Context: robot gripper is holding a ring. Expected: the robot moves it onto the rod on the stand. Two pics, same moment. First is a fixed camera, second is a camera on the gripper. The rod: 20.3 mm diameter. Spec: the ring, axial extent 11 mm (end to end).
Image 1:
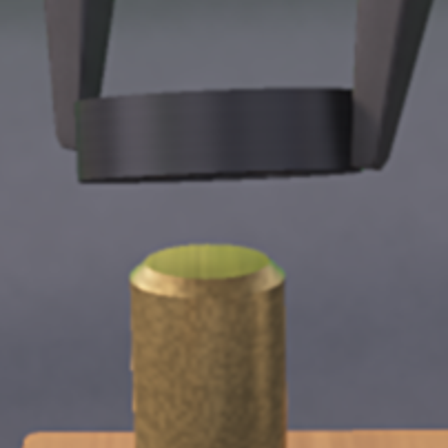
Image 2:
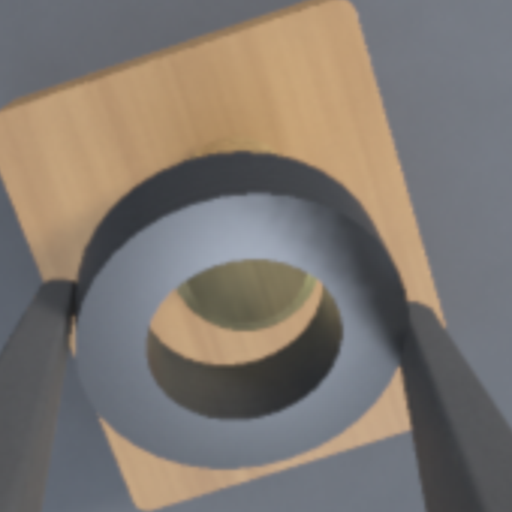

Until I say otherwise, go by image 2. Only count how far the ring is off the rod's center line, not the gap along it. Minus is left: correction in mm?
2 mm

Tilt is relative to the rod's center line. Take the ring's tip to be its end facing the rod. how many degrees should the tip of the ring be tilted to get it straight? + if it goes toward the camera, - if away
-15.3°

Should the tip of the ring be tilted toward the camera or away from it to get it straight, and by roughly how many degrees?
Away from the camera, 15.3°

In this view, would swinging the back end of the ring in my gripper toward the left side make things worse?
No

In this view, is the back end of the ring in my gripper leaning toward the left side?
No

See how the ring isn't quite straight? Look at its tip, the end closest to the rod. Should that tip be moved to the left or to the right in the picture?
Right
